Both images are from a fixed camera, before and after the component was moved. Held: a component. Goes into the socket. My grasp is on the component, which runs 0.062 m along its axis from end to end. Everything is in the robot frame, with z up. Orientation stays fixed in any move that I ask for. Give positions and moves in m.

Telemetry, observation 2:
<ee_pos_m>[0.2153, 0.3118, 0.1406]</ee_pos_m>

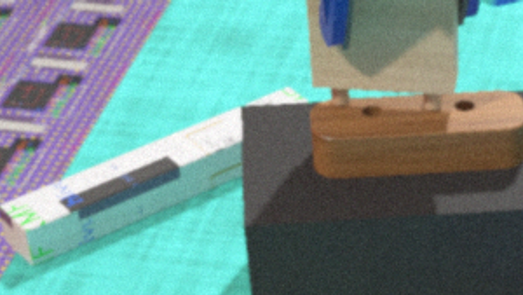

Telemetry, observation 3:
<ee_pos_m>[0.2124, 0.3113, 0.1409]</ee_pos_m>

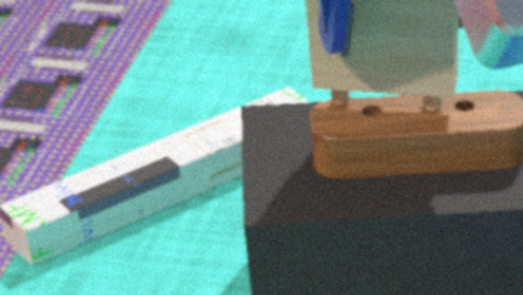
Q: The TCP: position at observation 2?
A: [0.2153, 0.3118, 0.1406]
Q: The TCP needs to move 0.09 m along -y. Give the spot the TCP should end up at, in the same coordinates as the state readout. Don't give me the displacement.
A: [0.2124, 0.2213, 0.1409]
